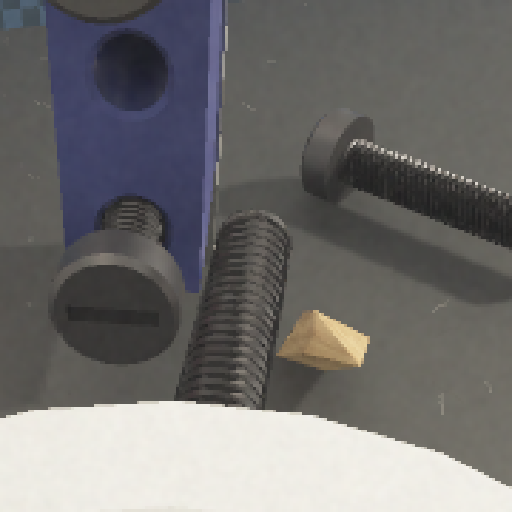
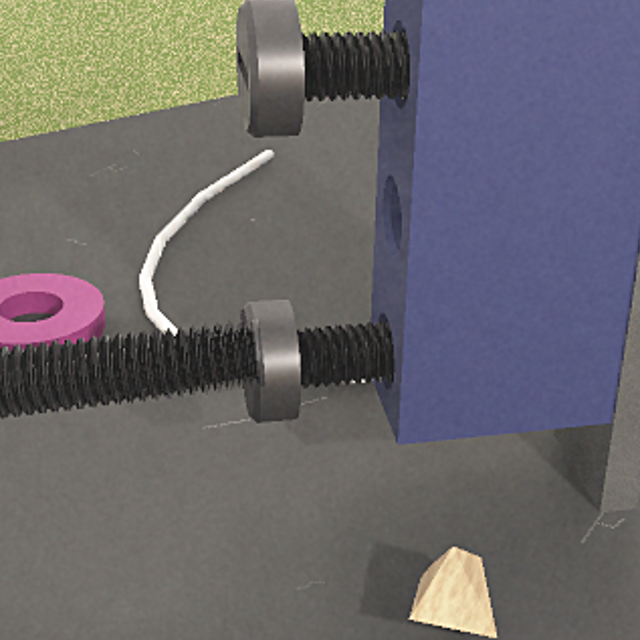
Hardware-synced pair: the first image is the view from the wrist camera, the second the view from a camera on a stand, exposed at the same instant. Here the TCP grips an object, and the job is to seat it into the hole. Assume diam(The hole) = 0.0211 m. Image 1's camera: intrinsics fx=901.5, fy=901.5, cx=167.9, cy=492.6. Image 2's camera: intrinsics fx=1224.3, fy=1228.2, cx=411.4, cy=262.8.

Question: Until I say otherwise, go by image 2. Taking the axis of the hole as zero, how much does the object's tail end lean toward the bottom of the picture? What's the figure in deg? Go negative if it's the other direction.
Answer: 2
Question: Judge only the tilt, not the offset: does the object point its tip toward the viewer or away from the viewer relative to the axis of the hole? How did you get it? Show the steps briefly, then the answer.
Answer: If it were straight, the object would be seen about 84° from end-on
It's seen about 91° from end-on
Its tail end leans 91 - 84 = 7° away from the viewer, so its tip points toward the viewer
Final answer: toward
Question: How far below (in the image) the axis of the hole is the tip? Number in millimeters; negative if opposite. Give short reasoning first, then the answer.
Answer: Tip at (262, 352), hole at (392, 216)
Gap along the axis ≈ 44.8 mm
Pushed straight in, it lands at (418, 339)
Its miss has a component of 124.3 px toward the bottom of the picture
Scale that way ≈ 3.4 px/mm
Offset = 124.3 / 3.4 = 36.6 mm
Final answer: 36.6
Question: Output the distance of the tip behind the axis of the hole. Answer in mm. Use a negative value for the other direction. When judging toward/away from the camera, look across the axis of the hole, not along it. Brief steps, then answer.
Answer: Image 2: tip at (262, 352), hole at (392, 216)
Image 1: tip at (255, 240), hole at (129, 77)
Let g be the gap along the axis, d the offset away from image 2's camera, and s the offset downward in image 2
s ≈ 36.6 mm
In image 2 it looks 38.1 mm out along the axis: 0.98 g + 0.22 d - 0.01 s = 38.1
In image 1 it looks 42.5 mm across the axis (right is positive): -0.68 d + 0.73 s = 42.5
Solving: g = 44.5 mm, d = -23.2 mm
Final answer: -23.2
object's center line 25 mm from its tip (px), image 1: (241, 304)
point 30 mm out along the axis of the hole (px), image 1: (114, 126)
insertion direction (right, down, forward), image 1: [0.10, -0.73, 0.68]
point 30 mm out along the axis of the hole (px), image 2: (294, 222)
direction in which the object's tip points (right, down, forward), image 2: [0.99, -0.11, 0.11]
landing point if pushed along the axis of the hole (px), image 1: (260, 157)
